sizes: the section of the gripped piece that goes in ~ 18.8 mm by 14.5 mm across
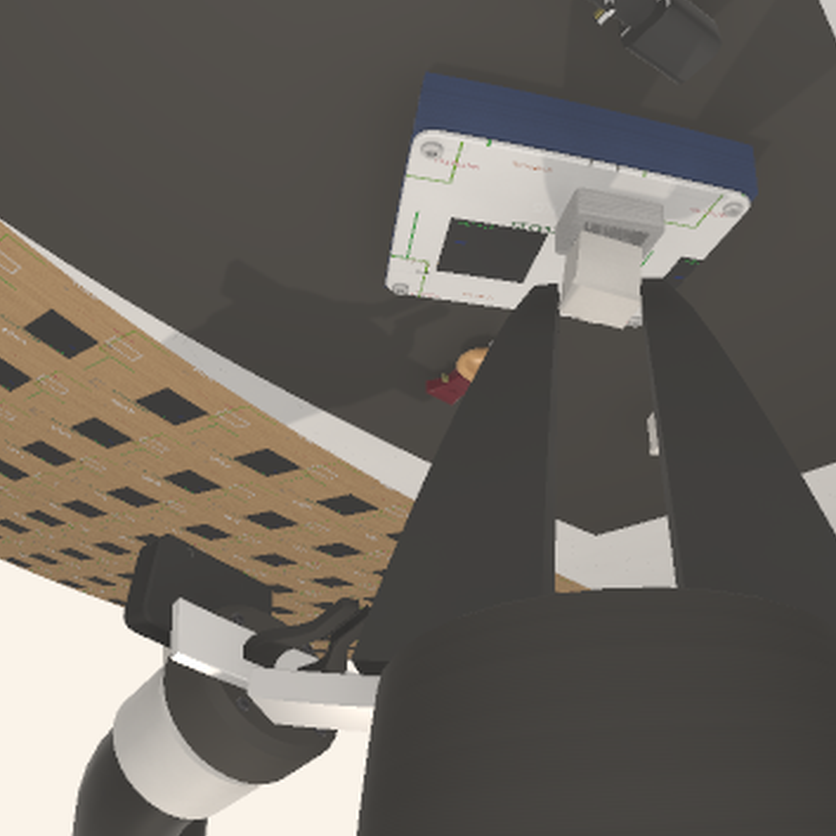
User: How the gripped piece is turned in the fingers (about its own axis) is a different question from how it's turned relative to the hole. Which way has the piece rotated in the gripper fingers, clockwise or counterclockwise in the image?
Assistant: Clockwise
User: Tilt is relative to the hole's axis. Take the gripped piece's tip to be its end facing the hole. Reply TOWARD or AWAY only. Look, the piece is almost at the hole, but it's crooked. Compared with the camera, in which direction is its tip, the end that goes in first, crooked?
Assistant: AWAY
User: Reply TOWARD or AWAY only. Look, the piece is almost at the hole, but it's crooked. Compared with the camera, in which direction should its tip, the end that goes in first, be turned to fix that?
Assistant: TOWARD
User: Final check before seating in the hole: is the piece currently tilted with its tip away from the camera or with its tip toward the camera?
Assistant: It is tilted with its tip 7° away from the camera.
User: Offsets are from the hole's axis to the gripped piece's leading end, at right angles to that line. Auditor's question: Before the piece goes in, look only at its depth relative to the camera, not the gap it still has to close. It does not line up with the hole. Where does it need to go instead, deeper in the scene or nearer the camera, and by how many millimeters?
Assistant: Nearer the camera, 3.0 mm
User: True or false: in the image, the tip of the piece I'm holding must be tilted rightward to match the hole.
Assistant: False
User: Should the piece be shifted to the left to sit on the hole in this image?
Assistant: No
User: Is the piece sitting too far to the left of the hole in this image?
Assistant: Yes
